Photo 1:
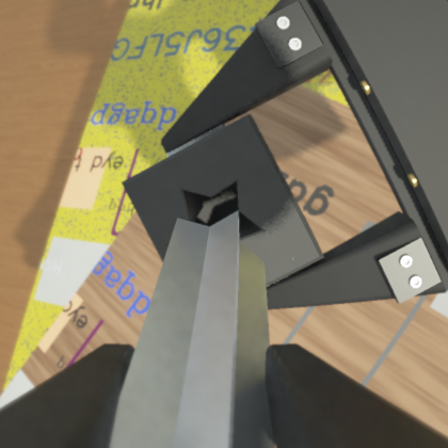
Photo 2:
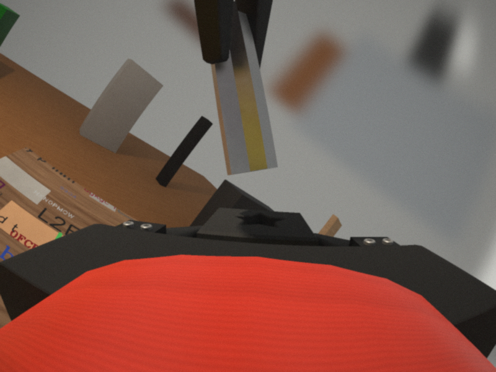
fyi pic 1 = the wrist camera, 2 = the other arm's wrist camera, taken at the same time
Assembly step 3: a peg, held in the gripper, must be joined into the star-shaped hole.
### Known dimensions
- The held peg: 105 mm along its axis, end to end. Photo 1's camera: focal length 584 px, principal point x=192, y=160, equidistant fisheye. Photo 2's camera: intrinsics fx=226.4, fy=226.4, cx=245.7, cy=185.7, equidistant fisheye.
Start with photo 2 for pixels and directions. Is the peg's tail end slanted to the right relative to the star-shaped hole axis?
No
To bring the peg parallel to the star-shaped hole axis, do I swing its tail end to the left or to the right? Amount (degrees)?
Right, 12°
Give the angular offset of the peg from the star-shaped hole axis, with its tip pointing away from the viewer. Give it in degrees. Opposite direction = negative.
-4
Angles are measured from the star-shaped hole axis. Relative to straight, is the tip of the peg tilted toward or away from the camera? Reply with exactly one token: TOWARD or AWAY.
TOWARD
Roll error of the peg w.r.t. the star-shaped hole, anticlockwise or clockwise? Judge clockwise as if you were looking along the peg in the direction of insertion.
Clockwise
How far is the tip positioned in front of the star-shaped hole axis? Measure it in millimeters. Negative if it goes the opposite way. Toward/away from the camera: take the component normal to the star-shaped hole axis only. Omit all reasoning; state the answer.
-1
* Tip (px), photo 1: x=213, y=252
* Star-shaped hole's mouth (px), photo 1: x=215, y=222
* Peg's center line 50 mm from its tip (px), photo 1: x=202, y=343
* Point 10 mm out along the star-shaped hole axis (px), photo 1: x=212, y=227
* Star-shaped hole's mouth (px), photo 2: x=259, y=219
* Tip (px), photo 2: x=251, y=171
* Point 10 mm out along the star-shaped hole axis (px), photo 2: x=260, y=201
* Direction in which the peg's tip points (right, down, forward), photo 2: [0.16, 0.99, 0.05]
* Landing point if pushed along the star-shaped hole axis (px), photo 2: x=249, y=218
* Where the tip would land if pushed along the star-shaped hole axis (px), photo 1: x=221, y=238
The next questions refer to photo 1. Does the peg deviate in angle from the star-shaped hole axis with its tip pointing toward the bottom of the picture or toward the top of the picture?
Up
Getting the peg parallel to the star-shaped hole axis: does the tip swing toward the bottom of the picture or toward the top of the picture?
Down
